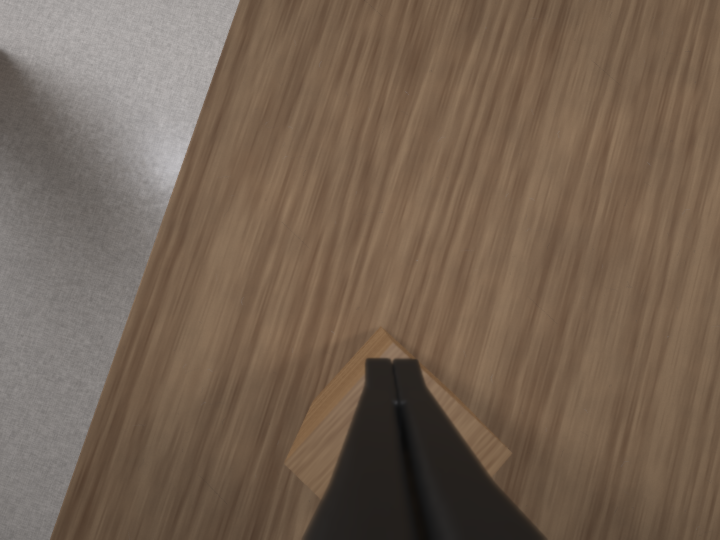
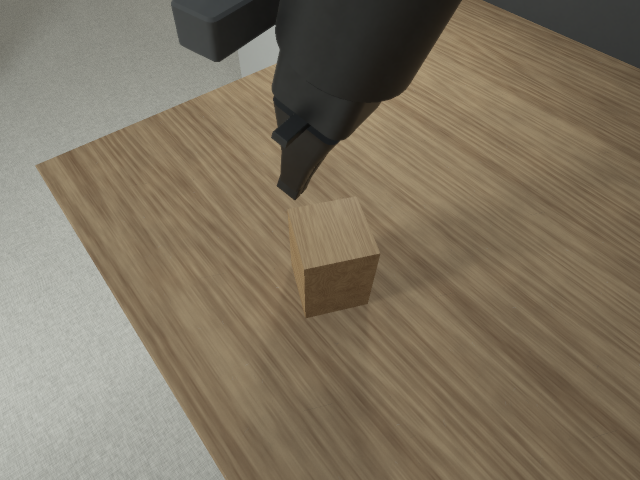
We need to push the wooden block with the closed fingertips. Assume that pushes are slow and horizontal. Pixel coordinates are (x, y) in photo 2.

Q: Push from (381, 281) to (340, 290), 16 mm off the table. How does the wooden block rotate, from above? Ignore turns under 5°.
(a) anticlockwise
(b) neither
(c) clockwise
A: c
